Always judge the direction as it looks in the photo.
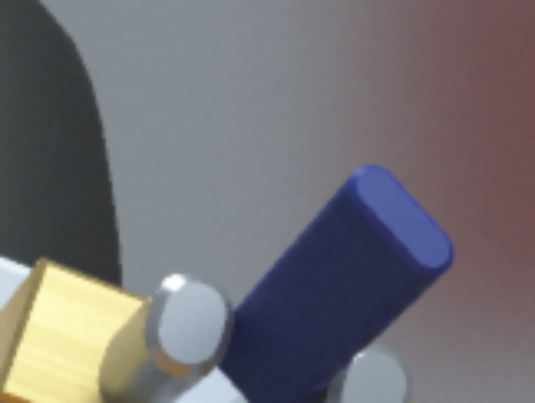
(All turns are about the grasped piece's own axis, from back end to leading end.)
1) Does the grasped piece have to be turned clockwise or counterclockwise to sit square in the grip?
counterclockwise
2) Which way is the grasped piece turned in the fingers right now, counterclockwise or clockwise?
clockwise
